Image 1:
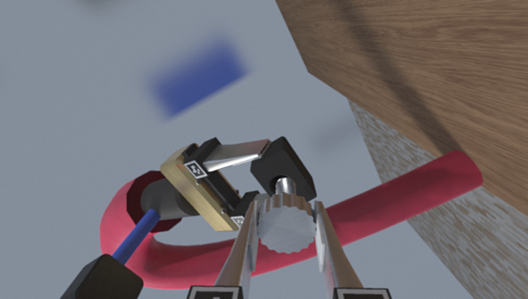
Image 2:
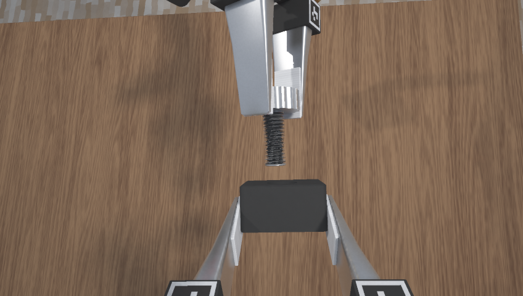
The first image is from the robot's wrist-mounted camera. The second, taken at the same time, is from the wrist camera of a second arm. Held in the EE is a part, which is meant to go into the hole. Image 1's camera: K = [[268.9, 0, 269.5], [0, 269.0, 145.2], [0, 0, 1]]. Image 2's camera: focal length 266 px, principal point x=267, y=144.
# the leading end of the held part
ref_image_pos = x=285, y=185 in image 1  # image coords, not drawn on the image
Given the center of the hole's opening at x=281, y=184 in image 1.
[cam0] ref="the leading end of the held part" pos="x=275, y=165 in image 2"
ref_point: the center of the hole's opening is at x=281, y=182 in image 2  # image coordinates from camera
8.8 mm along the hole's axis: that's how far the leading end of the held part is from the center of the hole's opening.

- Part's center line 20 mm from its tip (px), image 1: x=286, y=205
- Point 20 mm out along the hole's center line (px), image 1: x=281, y=203
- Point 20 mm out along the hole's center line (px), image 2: x=280, y=144
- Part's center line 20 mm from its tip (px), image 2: x=273, y=128
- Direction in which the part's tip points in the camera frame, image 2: [0.05, 1.00, -0.01]
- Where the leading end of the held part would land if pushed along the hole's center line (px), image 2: x=276, y=181
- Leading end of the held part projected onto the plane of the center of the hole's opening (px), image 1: x=285, y=177

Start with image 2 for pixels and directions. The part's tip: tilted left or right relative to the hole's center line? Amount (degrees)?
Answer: 1 degree right

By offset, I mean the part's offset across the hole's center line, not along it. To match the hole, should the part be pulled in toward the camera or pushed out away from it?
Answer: Pulled in

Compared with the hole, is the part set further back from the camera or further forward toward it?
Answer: Further back

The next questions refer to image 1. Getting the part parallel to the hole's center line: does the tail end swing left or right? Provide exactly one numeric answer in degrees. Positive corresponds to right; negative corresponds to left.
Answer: 2

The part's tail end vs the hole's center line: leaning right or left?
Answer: Left
